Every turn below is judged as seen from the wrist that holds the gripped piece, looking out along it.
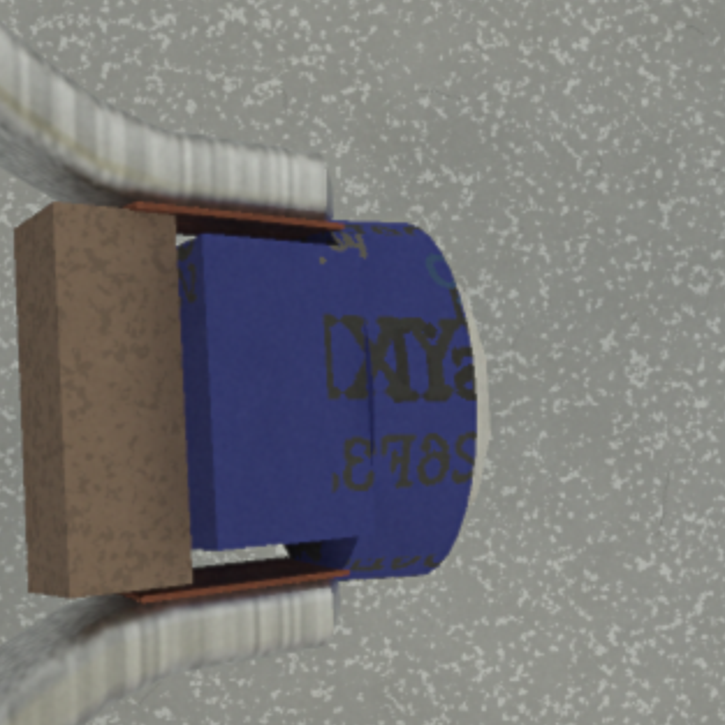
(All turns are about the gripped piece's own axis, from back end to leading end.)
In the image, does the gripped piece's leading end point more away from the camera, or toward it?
Away

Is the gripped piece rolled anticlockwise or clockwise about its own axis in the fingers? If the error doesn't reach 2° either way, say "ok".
Anticlockwise
